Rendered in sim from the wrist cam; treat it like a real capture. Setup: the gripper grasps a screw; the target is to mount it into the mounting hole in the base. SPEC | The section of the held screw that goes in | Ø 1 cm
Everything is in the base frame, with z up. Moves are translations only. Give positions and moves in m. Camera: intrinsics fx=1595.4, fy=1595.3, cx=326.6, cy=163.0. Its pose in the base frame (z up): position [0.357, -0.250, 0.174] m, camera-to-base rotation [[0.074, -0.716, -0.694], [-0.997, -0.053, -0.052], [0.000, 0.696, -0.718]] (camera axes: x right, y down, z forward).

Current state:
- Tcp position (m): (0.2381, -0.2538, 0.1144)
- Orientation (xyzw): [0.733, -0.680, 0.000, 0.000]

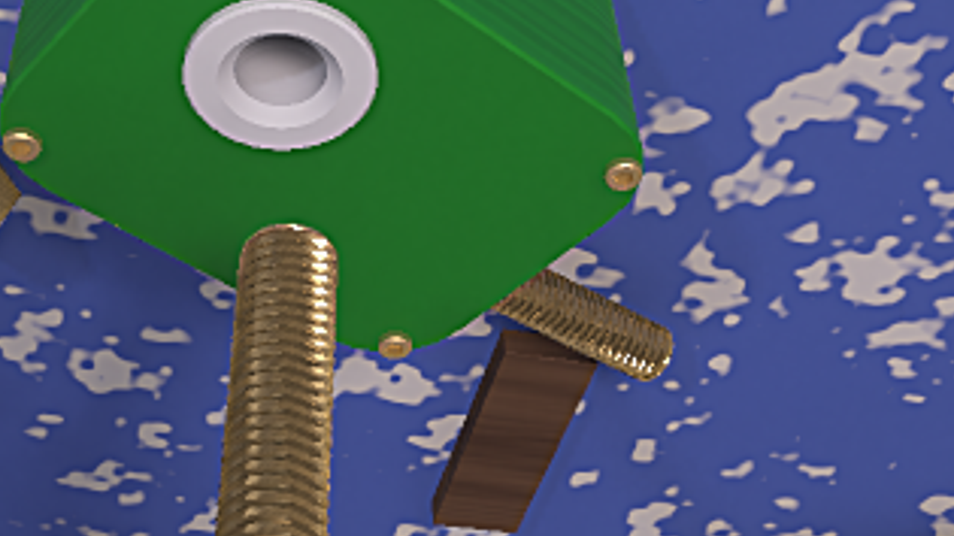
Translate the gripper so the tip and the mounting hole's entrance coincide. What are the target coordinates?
(0.2405, -0.2523, 0.0907)
